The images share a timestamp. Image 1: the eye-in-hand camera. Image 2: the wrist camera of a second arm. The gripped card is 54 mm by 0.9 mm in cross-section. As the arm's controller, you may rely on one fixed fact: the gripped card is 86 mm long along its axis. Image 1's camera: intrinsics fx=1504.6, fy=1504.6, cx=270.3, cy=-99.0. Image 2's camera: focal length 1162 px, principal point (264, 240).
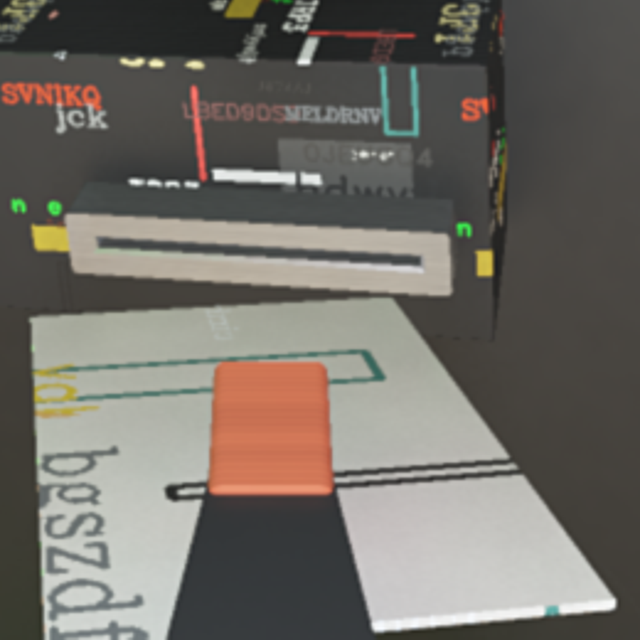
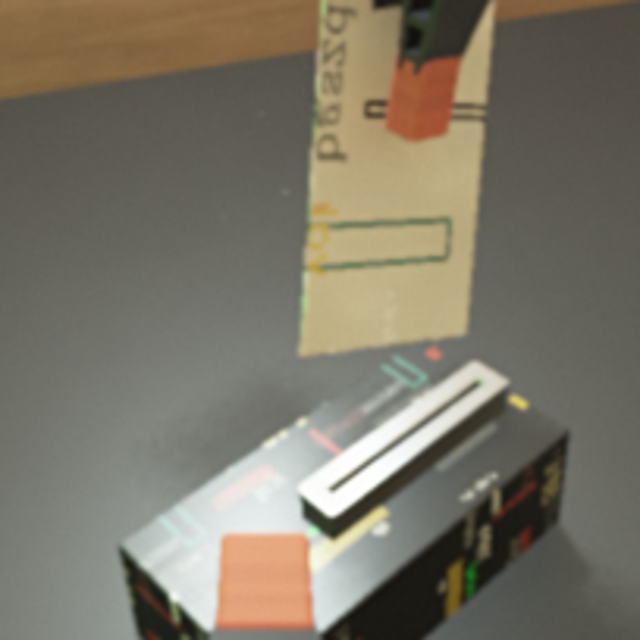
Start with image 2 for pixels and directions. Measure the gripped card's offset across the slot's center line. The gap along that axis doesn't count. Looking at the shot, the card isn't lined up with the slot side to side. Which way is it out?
Left
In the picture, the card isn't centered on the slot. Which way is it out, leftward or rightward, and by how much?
Leftward, 5 mm
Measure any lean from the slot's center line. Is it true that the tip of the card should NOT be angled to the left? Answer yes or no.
yes
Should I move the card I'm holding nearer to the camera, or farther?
I should move it nearer.
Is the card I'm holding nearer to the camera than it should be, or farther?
It's farther than it should be.
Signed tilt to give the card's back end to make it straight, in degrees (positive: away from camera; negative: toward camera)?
-27°
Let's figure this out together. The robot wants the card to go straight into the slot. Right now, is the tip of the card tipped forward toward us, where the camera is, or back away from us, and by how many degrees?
Forward toward us, 27 degrees.
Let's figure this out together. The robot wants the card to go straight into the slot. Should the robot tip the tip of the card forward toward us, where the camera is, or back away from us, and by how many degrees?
Back away from us, 27 degrees.
